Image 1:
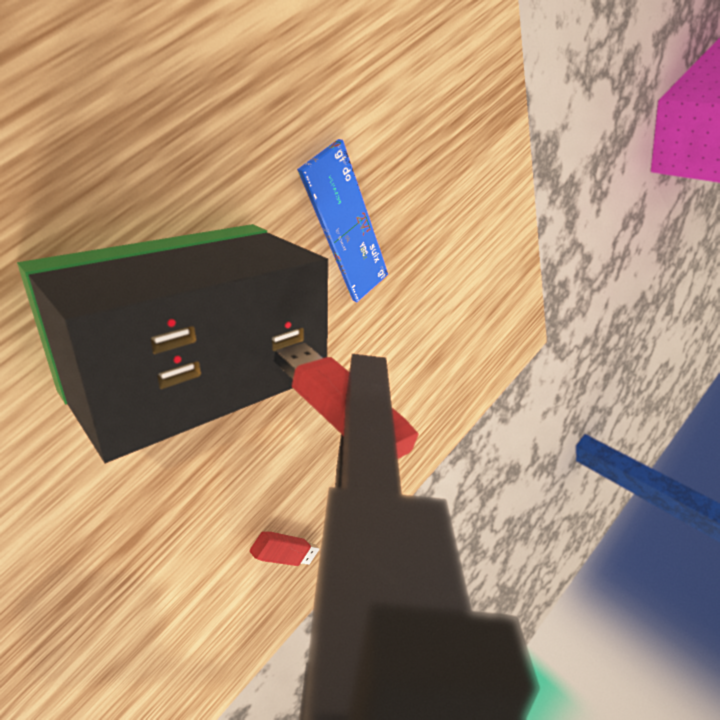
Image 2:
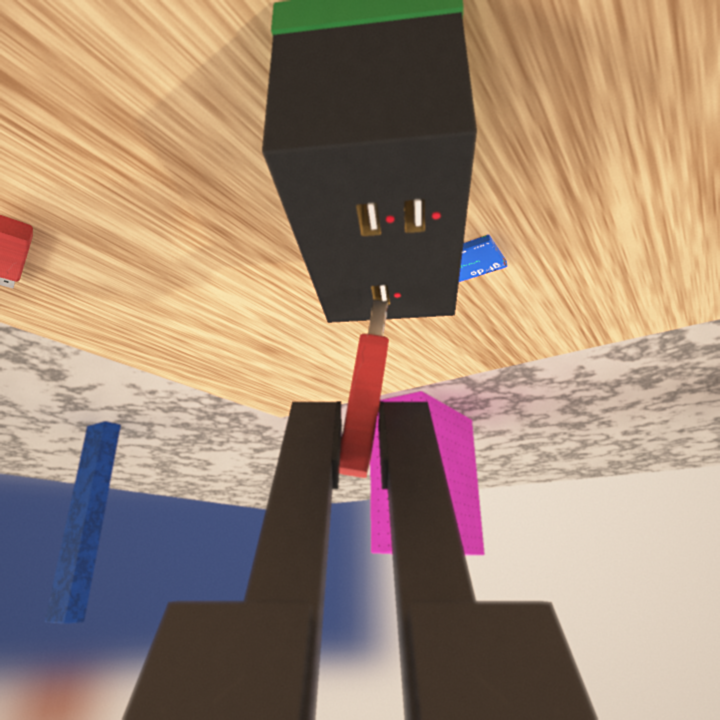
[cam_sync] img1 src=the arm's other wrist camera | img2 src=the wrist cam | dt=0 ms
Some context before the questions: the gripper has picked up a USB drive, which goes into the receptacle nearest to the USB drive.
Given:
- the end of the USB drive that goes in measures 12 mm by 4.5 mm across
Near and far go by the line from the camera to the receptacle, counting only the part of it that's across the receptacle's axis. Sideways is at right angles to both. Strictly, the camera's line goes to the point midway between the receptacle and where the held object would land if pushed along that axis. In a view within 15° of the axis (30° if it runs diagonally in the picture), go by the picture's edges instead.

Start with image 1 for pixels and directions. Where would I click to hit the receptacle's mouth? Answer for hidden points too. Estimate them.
(288, 339)
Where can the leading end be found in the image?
(289, 351)
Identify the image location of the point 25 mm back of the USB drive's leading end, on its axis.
(338, 394)
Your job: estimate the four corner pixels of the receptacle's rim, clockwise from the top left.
(271, 337), (303, 327), (303, 340), (272, 351)
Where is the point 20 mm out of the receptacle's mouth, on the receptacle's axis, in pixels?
(324, 362)
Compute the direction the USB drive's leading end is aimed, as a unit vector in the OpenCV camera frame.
[-0.66, -0.53, 0.53]
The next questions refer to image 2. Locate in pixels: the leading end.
(379, 308)
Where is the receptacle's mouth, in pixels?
(380, 295)
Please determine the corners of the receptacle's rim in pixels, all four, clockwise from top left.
(371, 286), (387, 285), (390, 304), (374, 305)
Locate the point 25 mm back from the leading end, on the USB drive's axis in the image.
(367, 383)
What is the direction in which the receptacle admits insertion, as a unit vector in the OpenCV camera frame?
[0.00, -0.92, 0.39]
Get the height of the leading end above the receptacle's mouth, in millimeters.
7
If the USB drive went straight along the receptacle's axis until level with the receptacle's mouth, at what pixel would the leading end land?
(379, 288)
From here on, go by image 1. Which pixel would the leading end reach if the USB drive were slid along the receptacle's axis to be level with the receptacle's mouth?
(276, 343)
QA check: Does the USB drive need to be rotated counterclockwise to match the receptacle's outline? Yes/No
Yes
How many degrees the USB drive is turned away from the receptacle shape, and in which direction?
7° clockwise
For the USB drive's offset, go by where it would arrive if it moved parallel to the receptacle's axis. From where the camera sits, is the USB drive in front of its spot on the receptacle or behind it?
in front
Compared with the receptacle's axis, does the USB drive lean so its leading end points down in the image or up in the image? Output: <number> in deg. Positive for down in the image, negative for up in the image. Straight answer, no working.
-6
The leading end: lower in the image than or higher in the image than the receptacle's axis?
Lower
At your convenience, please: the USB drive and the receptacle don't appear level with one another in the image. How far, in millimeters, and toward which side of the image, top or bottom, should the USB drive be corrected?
Toward the top, 3 mm
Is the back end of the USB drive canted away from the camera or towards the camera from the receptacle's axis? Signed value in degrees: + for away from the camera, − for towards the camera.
8
